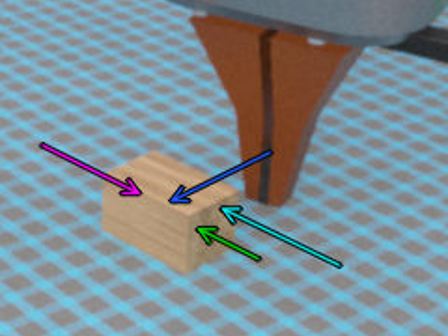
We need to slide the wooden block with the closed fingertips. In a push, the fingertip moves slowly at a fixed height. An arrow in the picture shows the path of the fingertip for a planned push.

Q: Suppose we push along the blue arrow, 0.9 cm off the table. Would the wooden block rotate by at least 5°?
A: Yes.
